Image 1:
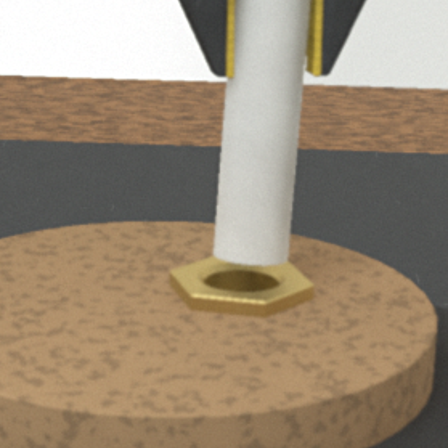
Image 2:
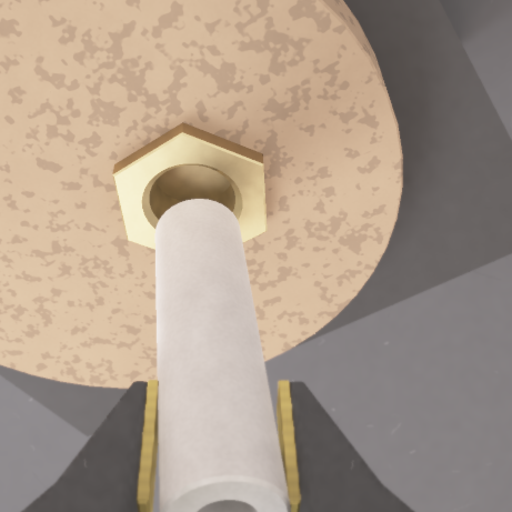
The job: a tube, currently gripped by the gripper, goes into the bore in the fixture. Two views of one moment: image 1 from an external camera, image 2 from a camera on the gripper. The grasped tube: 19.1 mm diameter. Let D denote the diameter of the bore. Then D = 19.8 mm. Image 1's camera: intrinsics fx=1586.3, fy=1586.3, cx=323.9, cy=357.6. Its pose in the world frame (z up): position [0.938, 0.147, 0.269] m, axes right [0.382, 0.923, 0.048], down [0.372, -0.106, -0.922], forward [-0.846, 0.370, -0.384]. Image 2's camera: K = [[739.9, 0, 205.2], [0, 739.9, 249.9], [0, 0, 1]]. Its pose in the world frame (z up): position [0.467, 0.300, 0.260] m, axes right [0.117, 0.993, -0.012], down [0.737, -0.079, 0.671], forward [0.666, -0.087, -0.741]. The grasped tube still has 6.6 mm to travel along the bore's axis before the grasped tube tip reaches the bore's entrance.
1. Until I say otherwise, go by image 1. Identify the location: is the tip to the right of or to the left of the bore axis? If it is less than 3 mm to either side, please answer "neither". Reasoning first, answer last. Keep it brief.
Tip at (250, 256), bore at (241, 276)
Gap along the axis ≈ 6.6 mm
Pushed straight in, it lands at (249, 281)
Its miss has a component of 8.3 px to the right
Scale that way ≈ 3.84 px/mm
Offset = 8.3 / 3.84 = 2.2 mm
Answer: neither
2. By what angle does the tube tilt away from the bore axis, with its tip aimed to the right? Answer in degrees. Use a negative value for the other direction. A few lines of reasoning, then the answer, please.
Tip at (250, 256)
50 mm back along its center line: (266, 61)
If it were straight, that would be at (256, 64)
The difference has a component of 9.9 px to the right
At about 4.04 px/mm, that's 9.9 / 4.04 = 2.5 mm
Its tail end leans asin(2.5 / 50) = 3° that way, so its tip points to the left
Answer: -3
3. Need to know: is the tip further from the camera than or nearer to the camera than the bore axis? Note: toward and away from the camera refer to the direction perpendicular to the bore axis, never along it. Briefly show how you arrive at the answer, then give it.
Image 1: tip at (250, 256), bore at (241, 276)
Image 2: tip at (197, 235), bore at (192, 204)
Let g be the gap along the axis, d the offset away from image 1's camera, and s the offset to the right in image 1
s ≈ 2.2 mm
In image 1 it looks 5.2 mm out along the axis: 0.94 g + 0.34 d = 5.2
In image 2 it looks 6.7 mm out along the axis: 0.63 g - 0.77 d + 0.15 s = 6.7
Solving: g = 6.6 mm, d = -2.9 mm
Answer: Nearer
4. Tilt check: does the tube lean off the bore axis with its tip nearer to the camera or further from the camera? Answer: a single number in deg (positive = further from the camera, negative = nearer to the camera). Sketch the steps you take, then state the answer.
If it were straight, the tube would be seen about 71° from end-on
It's seen about 78° from end-on
Its tail end leans 78 - 71 = 7° further from the camera, so its tip points nearer to the camera
Answer: -7
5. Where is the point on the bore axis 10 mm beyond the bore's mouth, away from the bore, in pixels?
(242, 240)
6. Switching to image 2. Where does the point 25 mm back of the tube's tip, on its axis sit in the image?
(205, 307)
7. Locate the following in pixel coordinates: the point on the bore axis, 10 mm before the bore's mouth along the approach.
(191, 233)
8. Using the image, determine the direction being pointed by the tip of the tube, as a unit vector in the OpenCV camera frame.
[-0.06, -0.59, 0.81]
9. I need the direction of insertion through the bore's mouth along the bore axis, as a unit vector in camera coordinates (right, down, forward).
[0.01, -0.67, 0.74]
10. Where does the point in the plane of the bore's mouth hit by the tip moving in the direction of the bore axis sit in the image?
(198, 216)
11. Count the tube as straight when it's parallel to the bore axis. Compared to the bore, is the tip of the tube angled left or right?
Left.
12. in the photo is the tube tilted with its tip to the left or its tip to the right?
left
